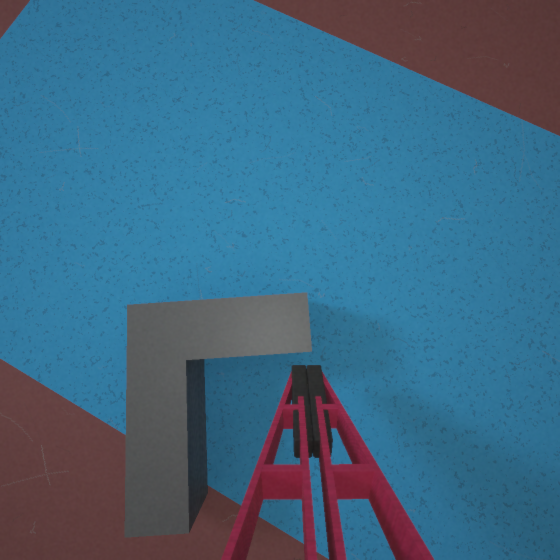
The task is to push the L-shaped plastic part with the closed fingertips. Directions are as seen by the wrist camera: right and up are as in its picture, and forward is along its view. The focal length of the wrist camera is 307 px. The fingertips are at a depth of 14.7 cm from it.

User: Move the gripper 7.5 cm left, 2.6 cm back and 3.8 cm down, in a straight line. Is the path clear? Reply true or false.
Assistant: true

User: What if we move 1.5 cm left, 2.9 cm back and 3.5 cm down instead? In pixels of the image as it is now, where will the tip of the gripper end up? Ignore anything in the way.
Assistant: (274, 487)

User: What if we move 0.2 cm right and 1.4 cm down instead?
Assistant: (310, 401)

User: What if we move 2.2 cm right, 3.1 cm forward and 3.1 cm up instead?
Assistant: (339, 302)

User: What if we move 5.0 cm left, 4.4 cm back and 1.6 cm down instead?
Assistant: (167, 461)

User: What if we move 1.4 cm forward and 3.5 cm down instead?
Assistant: (303, 432)
